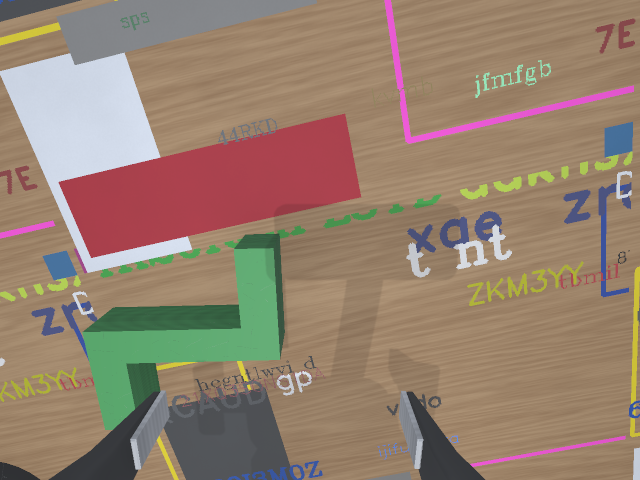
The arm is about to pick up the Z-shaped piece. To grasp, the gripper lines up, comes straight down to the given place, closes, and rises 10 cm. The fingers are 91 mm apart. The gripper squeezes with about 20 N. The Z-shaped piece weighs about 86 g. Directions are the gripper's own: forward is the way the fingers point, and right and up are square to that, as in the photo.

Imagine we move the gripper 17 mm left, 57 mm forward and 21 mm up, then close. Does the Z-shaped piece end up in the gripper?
Yes

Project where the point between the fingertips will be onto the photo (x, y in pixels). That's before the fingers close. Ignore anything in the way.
(261, 293)

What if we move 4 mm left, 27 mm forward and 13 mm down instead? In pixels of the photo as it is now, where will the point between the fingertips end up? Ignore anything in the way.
(282, 384)

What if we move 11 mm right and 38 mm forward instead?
(314, 347)

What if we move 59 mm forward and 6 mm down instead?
(294, 335)
